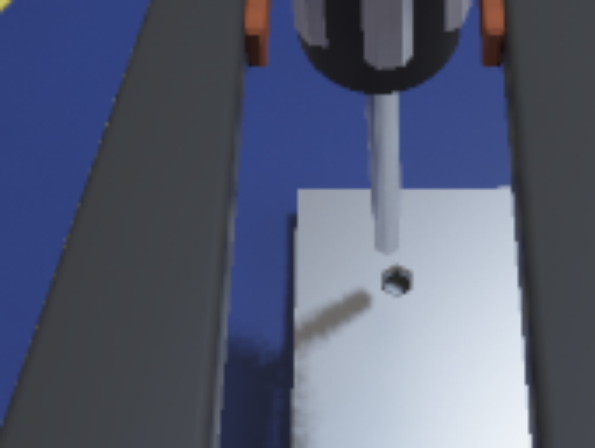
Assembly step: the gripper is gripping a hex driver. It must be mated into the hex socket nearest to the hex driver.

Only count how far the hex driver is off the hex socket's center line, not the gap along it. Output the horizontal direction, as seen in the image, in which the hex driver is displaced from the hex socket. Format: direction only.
left
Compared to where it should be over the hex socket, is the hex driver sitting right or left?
left
